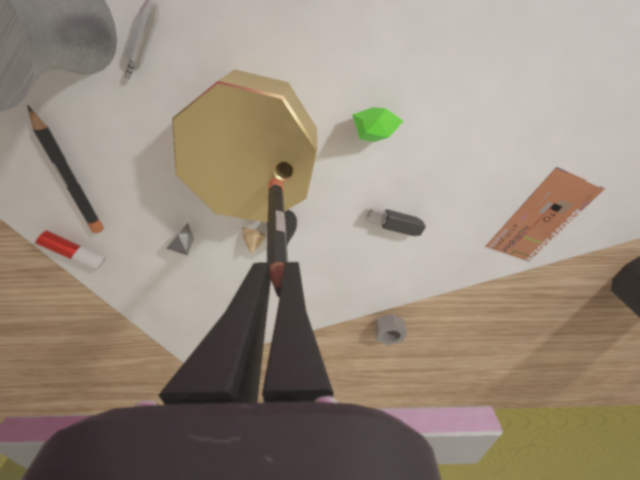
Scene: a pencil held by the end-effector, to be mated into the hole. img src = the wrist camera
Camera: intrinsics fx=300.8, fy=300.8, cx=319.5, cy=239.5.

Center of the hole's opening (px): [284, 171]
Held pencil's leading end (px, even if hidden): [275, 184]
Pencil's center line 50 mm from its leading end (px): [276, 223]
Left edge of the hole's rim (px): [275, 168]
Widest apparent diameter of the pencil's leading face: 12 px
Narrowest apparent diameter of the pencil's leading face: 11 px
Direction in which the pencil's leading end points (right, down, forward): [-0.13, -0.55, 0.82]
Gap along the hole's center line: 1.8 mm
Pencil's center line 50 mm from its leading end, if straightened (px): [266, 228]
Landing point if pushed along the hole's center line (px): [276, 183]
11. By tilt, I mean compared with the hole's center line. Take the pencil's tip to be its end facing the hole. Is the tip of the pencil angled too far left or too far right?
Too far left
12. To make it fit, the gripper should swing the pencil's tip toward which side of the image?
Right
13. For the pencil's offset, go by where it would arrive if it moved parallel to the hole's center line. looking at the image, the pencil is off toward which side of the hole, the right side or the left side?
the left side
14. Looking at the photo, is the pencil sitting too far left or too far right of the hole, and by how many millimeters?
Too far left, 3.4 mm
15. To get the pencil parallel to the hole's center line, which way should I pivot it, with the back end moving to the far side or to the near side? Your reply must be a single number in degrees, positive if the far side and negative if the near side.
5
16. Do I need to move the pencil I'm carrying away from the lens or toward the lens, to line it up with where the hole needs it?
I need to move it toward the lens.
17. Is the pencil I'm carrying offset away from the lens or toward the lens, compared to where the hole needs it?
It's offset away from the lens.
